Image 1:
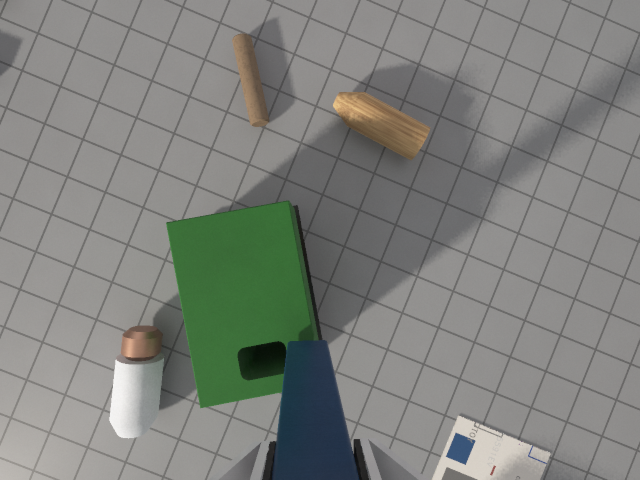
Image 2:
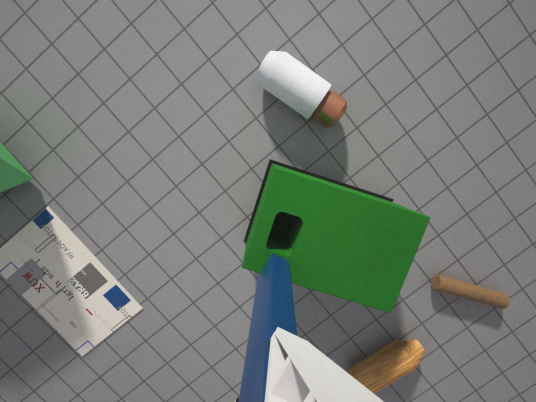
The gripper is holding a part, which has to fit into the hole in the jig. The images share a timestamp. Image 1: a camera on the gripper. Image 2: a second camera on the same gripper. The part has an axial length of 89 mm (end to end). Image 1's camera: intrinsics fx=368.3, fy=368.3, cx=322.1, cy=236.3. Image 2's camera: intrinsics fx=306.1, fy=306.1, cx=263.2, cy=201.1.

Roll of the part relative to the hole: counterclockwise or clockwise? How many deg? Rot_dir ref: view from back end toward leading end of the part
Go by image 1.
Clockwise, 10°
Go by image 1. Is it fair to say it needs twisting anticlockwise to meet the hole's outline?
Yes
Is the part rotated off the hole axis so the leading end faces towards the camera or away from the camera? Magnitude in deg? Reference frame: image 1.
Towards, 1°
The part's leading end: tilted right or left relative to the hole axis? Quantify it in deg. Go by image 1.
Left, 2°
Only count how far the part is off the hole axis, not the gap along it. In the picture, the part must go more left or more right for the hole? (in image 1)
More left
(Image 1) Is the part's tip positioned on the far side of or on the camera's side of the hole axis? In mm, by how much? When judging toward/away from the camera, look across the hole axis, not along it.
Camera's side, 7.2 mm
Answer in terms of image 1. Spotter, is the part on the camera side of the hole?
Yes
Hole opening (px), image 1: (263, 360)
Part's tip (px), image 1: (307, 352)
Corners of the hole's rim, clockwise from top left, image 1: (236, 349), (284, 339), (290, 372), (242, 381)
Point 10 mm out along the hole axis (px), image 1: (259, 370)
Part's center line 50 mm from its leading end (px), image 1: (311, 421)
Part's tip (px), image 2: (273, 271)
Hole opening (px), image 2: (284, 234)
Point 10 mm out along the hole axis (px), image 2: (285, 240)
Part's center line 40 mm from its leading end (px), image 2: (271, 321)
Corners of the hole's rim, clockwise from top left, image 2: (277, 210), (304, 218), (291, 257), (264, 249)
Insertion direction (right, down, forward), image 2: [0.00, -0.15, 0.99]
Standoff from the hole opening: 1.9 mm
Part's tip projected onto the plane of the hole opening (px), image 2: (273, 270)
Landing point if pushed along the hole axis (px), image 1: (307, 351)
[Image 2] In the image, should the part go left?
No
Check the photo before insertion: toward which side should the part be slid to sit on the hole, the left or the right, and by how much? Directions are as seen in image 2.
The right, 7.2 mm
